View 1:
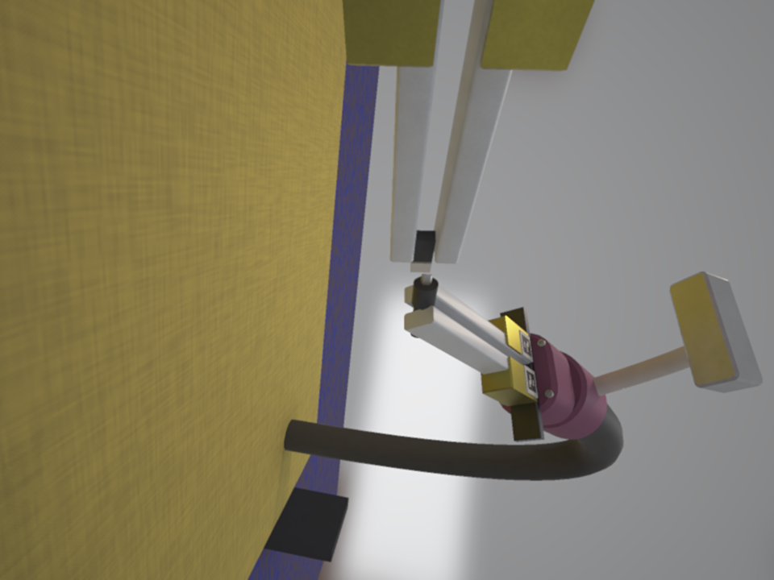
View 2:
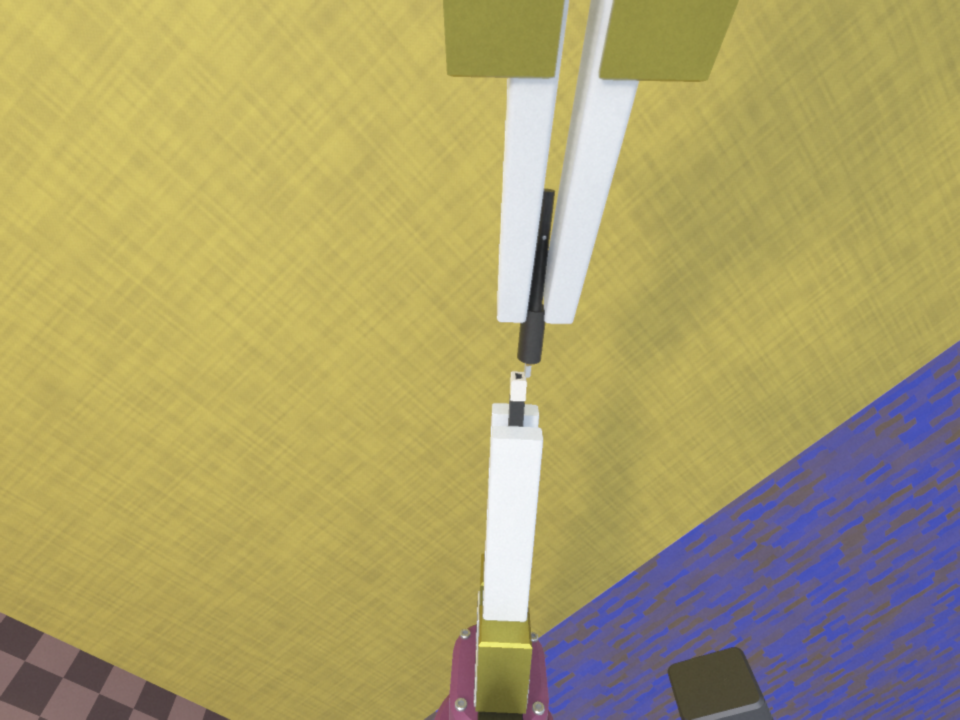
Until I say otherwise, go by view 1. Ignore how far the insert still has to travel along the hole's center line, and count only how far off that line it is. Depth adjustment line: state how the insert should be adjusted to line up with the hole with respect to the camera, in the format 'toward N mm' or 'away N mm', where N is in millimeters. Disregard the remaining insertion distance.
away 2.0 mm

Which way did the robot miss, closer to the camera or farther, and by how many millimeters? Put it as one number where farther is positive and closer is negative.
-2.0 mm

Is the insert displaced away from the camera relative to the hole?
No

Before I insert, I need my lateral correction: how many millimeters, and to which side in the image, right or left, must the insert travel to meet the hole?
3.5 mm, left

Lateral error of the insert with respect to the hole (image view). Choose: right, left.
Right

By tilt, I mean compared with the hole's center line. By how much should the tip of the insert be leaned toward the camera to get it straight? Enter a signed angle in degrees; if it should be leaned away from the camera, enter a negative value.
1.5°
